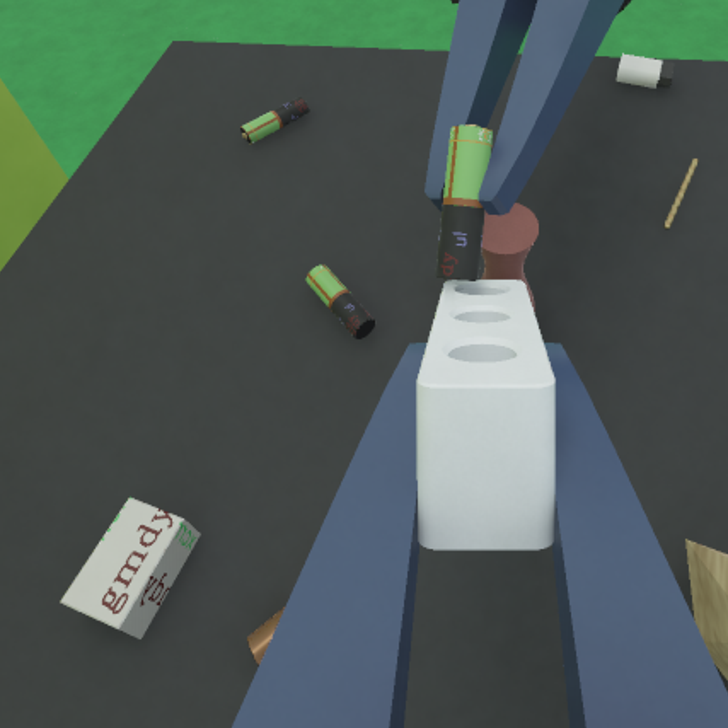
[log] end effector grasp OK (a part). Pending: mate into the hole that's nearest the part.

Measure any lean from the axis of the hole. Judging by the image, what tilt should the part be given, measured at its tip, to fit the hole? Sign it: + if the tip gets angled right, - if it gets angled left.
6°
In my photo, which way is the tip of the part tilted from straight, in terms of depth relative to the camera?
Toward the camera
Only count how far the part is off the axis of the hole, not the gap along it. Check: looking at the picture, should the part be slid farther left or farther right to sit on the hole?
Farther right
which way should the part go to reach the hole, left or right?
right
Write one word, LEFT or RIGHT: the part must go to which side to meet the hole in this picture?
RIGHT
